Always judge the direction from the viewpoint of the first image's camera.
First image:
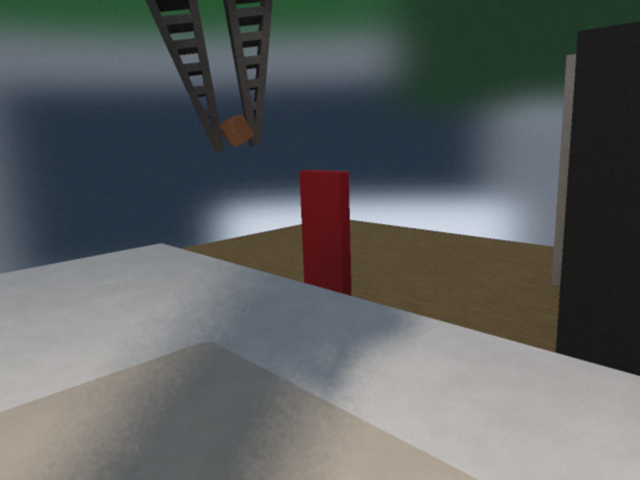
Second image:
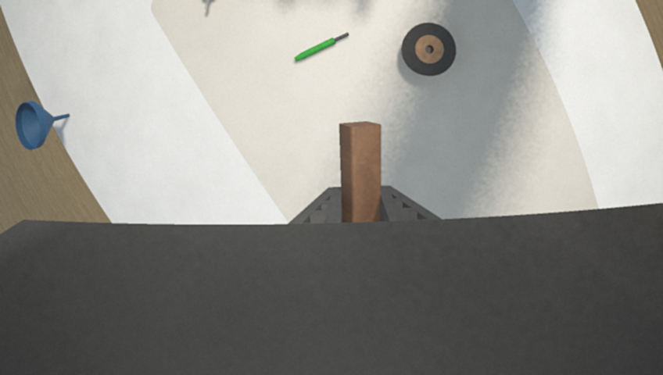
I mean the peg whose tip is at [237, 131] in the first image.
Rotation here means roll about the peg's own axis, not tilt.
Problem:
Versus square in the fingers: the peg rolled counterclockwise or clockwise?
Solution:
counterclockwise
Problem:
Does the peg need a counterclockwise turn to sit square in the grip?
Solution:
no
